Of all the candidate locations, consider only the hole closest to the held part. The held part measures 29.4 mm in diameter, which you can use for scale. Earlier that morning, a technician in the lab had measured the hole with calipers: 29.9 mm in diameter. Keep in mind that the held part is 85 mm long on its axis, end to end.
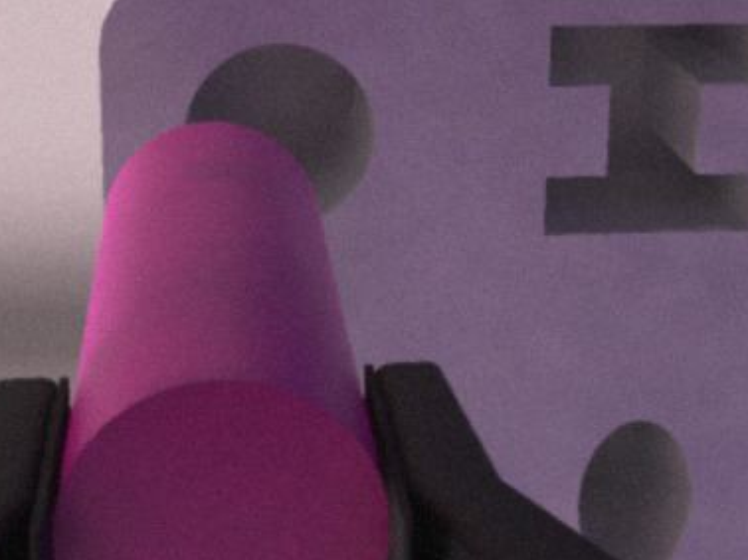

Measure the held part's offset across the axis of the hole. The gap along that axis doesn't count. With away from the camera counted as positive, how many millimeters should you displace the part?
-2.4 mm
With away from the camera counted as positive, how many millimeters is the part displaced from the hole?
2.4 mm
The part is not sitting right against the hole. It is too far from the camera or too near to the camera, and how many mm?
Too far from the camera, by 2.4 mm.
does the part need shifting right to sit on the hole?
yes
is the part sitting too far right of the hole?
no
